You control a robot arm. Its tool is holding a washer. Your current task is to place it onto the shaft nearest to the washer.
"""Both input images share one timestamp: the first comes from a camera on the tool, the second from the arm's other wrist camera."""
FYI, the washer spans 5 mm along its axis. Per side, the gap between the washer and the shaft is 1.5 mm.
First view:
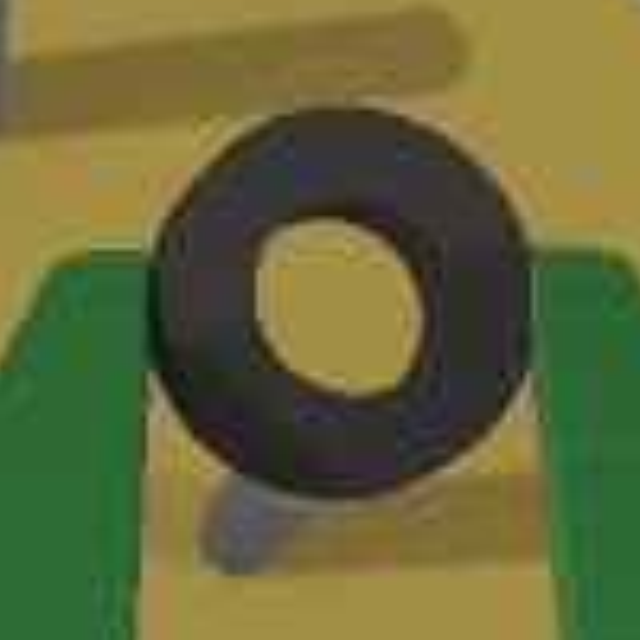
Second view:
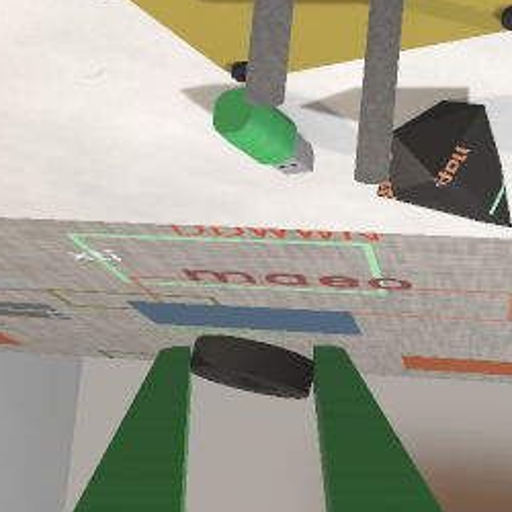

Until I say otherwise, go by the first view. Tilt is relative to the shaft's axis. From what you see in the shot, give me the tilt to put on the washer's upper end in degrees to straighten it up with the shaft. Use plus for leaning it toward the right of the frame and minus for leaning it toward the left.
-7°
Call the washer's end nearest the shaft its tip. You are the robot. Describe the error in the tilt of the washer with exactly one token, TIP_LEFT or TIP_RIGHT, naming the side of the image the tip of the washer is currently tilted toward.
TIP_LEFT
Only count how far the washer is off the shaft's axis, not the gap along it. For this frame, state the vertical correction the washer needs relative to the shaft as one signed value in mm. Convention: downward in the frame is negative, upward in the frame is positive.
-1 mm
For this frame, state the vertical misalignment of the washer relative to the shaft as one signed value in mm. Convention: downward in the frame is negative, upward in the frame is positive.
+1 mm
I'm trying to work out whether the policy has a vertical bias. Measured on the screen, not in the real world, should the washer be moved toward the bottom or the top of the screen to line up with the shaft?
Bottom
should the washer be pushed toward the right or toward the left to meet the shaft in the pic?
toward the right
